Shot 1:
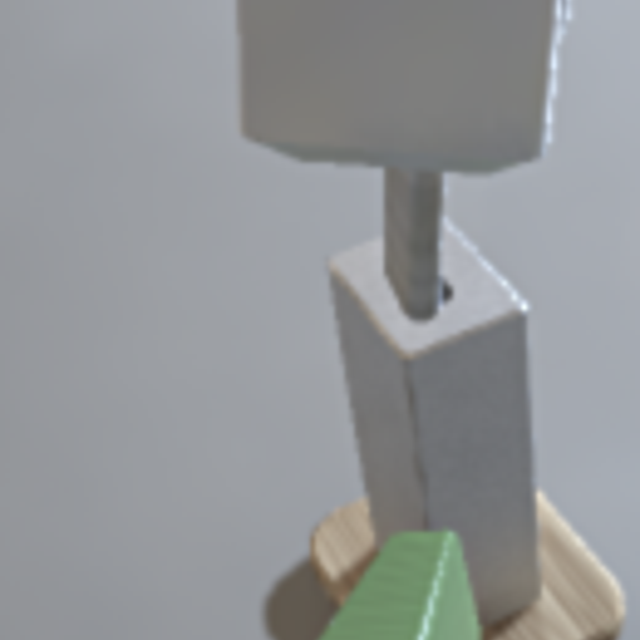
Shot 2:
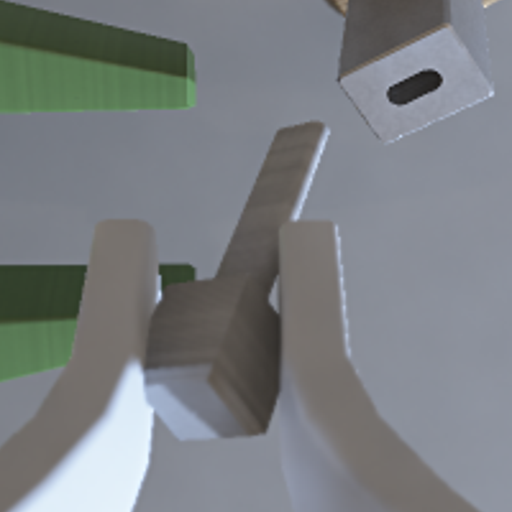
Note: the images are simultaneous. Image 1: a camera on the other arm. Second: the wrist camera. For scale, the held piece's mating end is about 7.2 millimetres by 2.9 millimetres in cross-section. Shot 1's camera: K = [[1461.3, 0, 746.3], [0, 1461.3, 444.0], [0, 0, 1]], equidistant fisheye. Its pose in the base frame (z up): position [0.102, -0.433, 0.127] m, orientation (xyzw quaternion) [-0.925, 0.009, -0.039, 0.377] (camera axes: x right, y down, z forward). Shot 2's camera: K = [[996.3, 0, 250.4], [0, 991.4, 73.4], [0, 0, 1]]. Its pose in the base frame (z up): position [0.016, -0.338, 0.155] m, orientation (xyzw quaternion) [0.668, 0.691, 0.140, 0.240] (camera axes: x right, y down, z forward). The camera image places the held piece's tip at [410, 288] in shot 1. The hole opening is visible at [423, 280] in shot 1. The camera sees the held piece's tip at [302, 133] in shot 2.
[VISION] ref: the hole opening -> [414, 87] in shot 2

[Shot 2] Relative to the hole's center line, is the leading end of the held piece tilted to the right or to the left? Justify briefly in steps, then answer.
Leading end at [302, 133]
30 mm back along its center line: [226, 325]
If it were straight, that would be at [270, 308]
The difference has a component of 44.6 px to the left
At about 10.18 px/mm, that's 44.6 / 10.18 = 4.4 mm
Its tail end leans asin(4.4 / 30) = 8° that way, so its leading end points to the right
So: Right
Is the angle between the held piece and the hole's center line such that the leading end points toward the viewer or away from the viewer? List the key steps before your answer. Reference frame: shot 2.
If it were straight, the held piece would be seen about 35° from end-on
It's seen about 43° from end-on
Its tail end leans 43 - 35 = 8° away from the viewer, so its leading end points toward the viewer
So: Toward
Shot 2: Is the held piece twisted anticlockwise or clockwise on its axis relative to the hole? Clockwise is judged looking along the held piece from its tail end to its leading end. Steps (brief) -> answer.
Across its leading end, its midline runs from [277, 139] to [327, 127]
Matched to the hole, that would run from [279, 141] to [325, 125]
So it's rolled about 7° clockwise
So: Clockwise
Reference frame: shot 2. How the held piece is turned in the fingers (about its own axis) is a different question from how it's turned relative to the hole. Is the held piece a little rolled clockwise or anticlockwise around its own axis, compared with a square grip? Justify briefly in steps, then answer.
Across its leading end, its midline runs from [277, 139] to [327, 127]
Square in the fingers, that would run from [274, 127] to [330, 139]
So it's rolled about 29° anticlockwise
So: Anticlockwise
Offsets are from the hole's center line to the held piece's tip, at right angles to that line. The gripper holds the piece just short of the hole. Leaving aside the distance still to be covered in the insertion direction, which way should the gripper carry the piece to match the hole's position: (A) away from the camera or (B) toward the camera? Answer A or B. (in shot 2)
B
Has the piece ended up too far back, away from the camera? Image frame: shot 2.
Yes
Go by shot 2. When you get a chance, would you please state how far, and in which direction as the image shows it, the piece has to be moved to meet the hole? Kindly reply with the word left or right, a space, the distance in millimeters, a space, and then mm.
right 13.3 mm
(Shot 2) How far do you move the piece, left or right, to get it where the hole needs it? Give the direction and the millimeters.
13.3 mm right
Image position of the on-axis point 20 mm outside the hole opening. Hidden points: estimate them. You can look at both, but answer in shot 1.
[405, 88]
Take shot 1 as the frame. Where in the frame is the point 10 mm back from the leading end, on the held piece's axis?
[412, 197]
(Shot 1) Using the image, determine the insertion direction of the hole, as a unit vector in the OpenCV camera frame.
[-0.07, 0.70, 0.71]
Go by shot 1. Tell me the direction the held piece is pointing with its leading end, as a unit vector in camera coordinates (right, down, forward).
[-0.19, 0.58, 0.80]
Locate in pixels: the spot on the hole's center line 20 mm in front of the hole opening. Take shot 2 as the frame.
[413, 181]
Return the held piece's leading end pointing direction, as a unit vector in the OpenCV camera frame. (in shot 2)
[0.29, -0.59, 0.75]
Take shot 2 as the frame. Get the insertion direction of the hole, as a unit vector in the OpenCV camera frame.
[0.14, -0.51, 0.85]
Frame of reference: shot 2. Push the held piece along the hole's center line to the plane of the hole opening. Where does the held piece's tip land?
[309, 89]
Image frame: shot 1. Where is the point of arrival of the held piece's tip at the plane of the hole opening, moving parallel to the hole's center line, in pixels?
[422, 384]
